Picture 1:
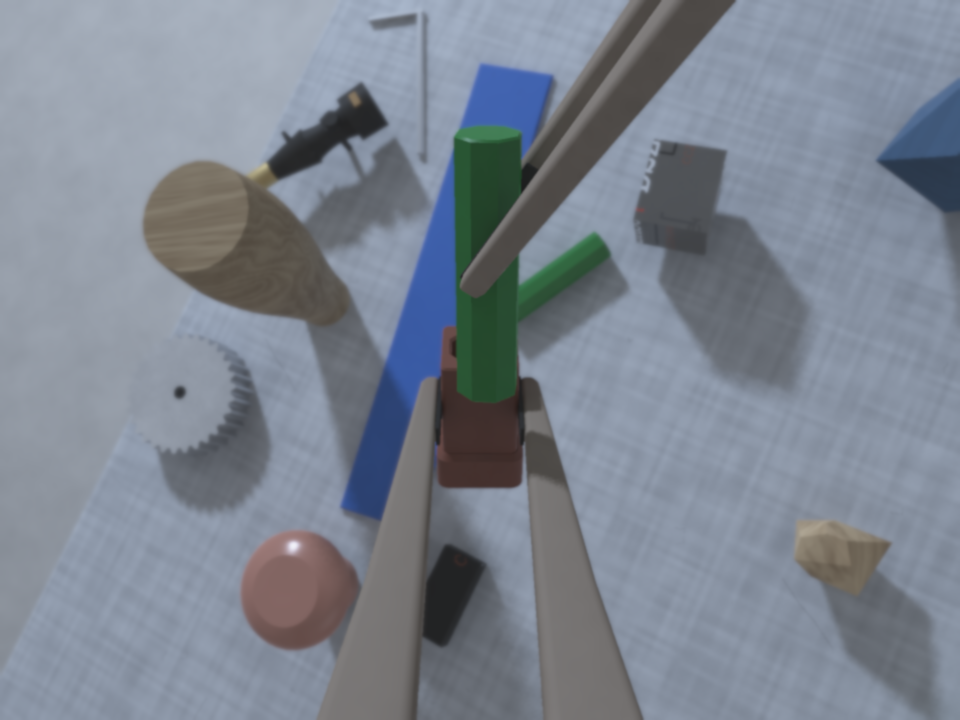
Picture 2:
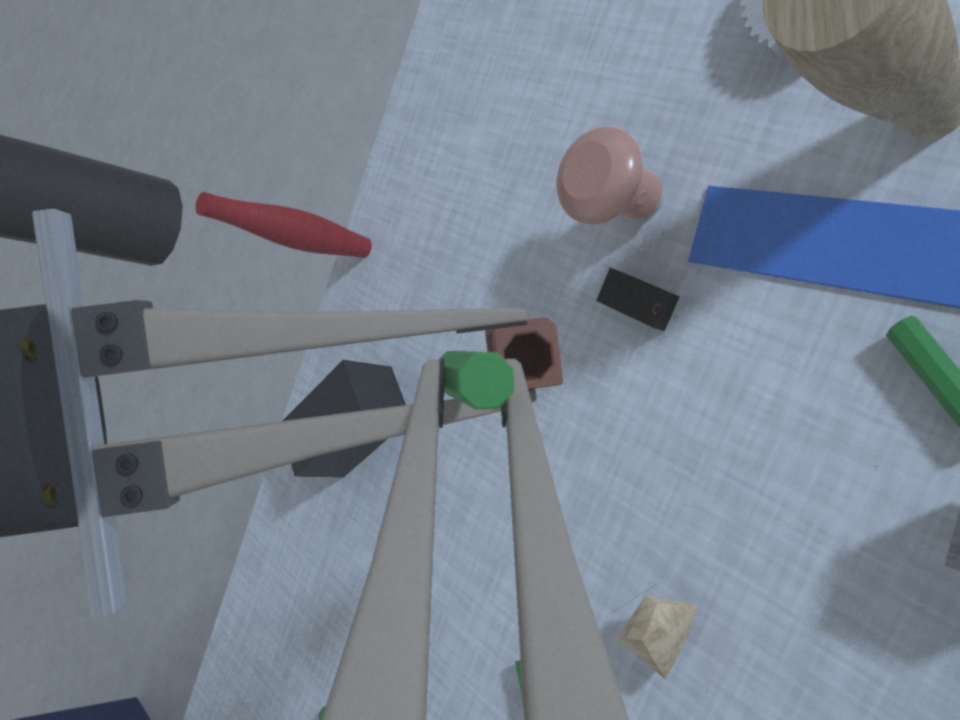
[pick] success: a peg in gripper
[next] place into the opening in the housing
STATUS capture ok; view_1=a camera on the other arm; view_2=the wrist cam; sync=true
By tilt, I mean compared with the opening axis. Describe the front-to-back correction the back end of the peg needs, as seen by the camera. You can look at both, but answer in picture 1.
Leaning toward the camera
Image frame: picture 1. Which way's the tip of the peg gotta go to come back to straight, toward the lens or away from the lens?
Away
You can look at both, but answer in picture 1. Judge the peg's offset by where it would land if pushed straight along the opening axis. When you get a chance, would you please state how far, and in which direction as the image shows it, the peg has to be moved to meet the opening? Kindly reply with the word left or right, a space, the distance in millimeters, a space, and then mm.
left 1.4 mm
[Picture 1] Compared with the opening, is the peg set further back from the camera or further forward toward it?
Further forward
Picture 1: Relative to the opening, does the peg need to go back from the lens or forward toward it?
Back from the lens, 18.0 mm.
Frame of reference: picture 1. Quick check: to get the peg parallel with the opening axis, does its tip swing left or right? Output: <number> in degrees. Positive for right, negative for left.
-0.1
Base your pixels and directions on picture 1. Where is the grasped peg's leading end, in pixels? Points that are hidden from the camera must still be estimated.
(487, 388)
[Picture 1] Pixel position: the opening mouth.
(480, 346)
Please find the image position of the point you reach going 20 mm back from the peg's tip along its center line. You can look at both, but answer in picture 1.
(487, 289)
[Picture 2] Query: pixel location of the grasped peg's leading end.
(455, 372)
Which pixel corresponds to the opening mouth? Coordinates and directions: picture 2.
(528, 357)
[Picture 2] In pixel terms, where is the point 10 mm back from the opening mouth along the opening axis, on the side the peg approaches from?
(531, 358)
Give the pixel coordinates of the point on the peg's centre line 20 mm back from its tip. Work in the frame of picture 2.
(466, 375)
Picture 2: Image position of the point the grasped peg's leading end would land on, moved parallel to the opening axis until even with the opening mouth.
(456, 371)
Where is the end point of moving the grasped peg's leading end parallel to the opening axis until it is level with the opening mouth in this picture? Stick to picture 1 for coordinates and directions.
(487, 401)
